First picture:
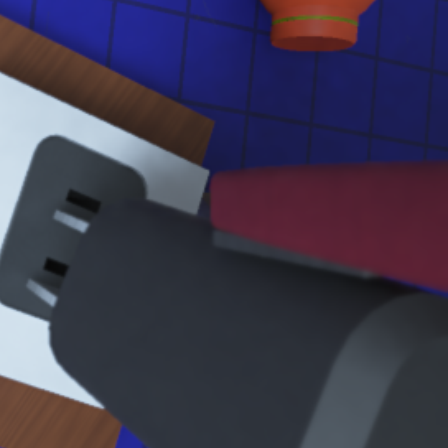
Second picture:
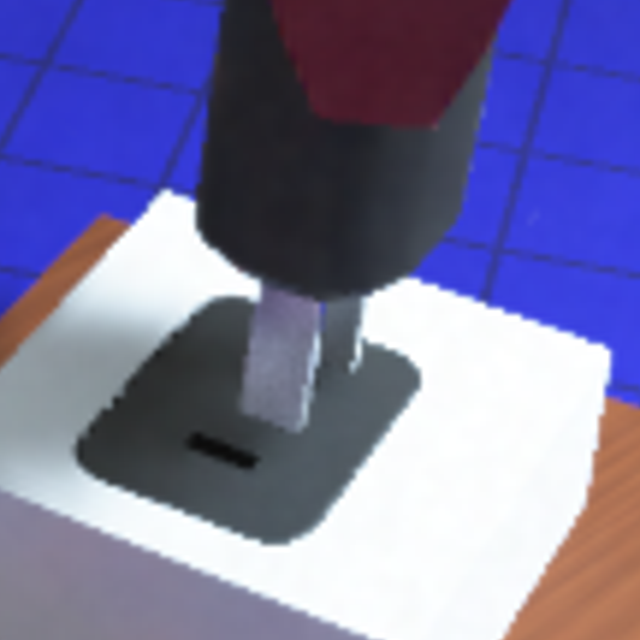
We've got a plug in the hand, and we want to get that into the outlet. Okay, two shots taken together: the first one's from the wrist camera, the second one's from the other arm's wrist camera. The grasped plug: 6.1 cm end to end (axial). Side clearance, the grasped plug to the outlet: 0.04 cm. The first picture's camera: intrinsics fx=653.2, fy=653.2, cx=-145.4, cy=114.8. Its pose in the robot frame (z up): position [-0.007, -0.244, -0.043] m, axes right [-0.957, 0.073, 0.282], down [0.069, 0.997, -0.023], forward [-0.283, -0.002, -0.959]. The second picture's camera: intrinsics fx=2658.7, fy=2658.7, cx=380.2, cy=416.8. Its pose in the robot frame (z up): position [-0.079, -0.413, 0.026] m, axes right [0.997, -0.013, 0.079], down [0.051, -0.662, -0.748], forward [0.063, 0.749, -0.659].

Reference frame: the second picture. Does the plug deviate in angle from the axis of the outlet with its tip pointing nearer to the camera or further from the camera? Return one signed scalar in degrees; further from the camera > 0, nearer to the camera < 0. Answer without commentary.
-6
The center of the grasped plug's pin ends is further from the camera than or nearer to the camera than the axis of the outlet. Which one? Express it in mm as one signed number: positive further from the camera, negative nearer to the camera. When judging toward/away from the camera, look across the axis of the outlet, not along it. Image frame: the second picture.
3
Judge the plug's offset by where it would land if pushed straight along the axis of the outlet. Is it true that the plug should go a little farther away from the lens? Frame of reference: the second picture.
No
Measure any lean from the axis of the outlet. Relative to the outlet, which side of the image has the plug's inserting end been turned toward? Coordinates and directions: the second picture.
Left
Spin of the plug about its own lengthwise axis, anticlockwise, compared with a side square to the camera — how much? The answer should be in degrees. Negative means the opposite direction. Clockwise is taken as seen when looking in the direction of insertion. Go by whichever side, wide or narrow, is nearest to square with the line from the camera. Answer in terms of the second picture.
-19
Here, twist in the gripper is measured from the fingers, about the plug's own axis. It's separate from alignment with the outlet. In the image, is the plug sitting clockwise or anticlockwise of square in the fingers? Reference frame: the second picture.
clockwise
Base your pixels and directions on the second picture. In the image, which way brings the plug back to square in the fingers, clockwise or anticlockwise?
anticlockwise
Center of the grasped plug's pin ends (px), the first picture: (55, 253)
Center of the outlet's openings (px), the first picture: (72, 235)
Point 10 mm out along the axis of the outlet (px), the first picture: (109, 244)
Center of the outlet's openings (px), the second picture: (252, 413)
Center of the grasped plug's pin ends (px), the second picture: (299, 390)
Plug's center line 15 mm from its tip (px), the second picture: (321, 259)
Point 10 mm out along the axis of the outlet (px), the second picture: (257, 333)
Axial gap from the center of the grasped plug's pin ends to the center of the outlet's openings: 1 mm
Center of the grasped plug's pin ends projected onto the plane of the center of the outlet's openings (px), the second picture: (298, 398)
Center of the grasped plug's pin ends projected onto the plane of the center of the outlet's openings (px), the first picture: (51, 252)
